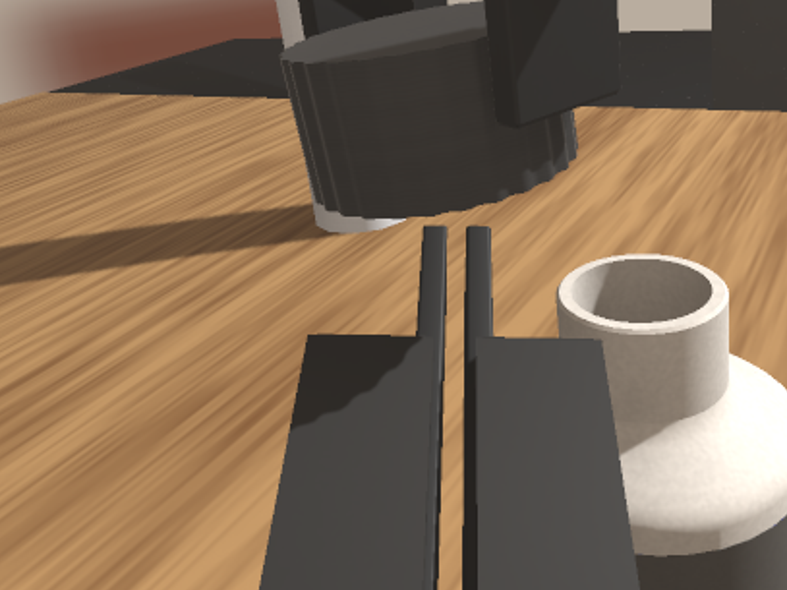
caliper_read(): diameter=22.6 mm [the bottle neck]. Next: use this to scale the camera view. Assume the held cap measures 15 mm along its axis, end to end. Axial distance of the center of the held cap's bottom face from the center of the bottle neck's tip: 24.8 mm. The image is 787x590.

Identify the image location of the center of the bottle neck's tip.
(640, 288)

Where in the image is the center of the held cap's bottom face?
(445, 166)

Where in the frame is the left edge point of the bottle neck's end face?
(559, 293)

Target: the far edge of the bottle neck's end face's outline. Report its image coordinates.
(630, 254)

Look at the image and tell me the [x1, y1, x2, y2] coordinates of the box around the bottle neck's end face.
[559, 254, 724, 329]

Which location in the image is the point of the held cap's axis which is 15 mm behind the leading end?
(419, 27)

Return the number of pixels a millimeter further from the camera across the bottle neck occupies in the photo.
3.6

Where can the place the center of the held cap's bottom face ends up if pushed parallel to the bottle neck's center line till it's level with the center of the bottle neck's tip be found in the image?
(469, 365)

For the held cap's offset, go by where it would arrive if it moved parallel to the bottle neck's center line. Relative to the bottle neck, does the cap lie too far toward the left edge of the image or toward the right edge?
It lies too far toward the left edge.

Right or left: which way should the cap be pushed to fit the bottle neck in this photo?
It should be pushed to the right.

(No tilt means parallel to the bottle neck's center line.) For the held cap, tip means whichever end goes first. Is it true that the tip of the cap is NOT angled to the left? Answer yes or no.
yes

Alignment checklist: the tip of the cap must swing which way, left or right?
left

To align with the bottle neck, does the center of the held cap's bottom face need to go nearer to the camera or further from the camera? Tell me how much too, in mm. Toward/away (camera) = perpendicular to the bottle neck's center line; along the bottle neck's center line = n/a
Further, 17 mm

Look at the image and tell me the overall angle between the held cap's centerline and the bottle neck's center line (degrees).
3.6°

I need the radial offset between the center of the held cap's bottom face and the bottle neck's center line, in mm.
28 mm
